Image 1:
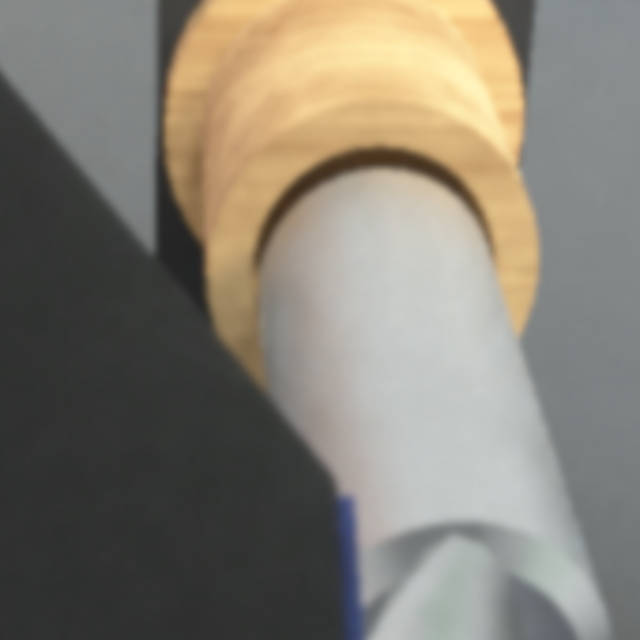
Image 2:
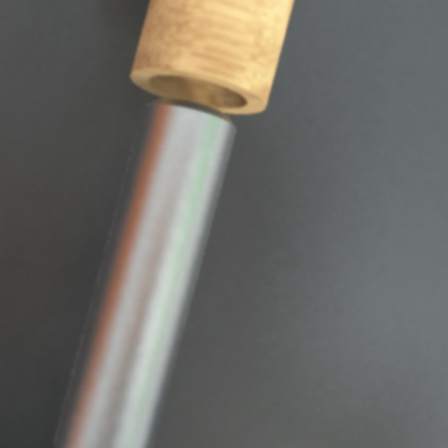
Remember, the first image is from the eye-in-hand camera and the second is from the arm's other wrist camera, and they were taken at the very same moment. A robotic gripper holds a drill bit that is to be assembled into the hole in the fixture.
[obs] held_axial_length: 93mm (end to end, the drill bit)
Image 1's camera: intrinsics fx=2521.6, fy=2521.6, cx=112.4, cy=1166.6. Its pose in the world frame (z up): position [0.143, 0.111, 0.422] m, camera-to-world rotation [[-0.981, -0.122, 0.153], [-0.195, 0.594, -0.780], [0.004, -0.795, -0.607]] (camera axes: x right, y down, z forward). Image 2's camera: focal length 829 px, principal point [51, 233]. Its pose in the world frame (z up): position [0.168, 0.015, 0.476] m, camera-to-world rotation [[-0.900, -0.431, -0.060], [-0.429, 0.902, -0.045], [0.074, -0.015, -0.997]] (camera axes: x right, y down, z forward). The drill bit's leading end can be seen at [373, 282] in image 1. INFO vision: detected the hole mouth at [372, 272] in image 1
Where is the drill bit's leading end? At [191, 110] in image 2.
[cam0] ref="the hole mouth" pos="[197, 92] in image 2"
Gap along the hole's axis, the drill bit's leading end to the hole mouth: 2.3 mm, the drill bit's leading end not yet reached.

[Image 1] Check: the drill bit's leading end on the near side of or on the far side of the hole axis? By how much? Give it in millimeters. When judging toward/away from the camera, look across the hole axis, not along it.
near side, 0.3 mm
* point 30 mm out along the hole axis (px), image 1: [424, 524]
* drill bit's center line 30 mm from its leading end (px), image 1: [426, 542]
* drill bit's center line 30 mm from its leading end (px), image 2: [124, 363]
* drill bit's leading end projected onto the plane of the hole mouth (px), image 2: [196, 91]
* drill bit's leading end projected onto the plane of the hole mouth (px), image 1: [370, 267]
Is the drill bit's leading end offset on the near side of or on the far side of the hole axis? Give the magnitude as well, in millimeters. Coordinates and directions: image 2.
near side, 0.3 mm
